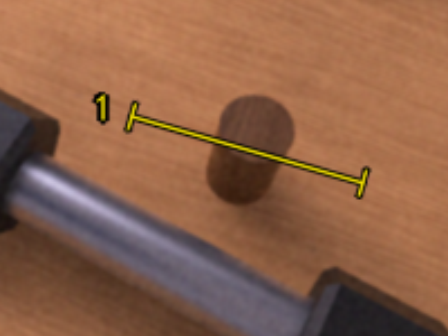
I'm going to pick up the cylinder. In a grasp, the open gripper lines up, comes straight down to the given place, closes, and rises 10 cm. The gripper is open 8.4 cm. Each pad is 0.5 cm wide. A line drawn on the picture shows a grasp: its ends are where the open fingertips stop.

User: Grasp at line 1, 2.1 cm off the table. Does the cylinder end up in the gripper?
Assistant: Yes.
